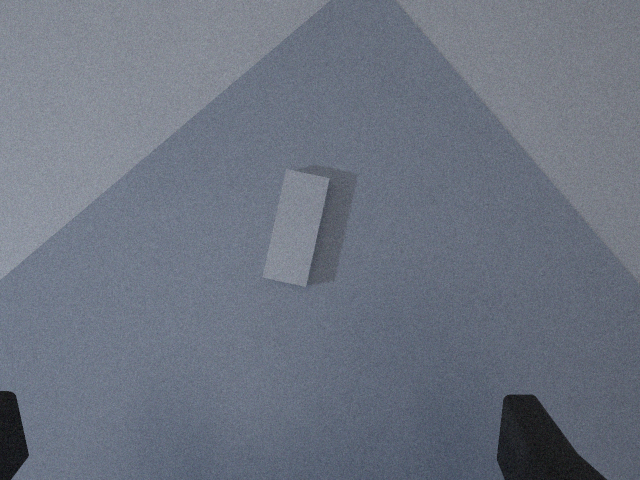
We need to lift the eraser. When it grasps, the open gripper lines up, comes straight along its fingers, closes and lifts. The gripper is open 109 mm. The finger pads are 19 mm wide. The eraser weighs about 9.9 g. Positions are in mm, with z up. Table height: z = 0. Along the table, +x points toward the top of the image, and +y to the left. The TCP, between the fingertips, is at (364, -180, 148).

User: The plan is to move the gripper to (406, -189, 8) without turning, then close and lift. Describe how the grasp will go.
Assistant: It's held firmly, and lifts cleanly.

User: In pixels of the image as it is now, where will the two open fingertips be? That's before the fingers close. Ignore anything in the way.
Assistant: (205, 245) and (435, 245)

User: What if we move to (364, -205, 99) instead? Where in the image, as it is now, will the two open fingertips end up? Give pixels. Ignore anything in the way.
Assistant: (187, 378) and (538, 380)

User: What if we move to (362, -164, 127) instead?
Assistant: (7, 406) and (417, 409)

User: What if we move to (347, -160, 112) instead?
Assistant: (23, 444) and (396, 447)

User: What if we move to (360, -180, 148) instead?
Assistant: (22, 442) and (499, 447)

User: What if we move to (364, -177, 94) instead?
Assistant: (106, 373) and (444, 375)

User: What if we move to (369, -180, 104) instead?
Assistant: (101, 365) and (458, 367)
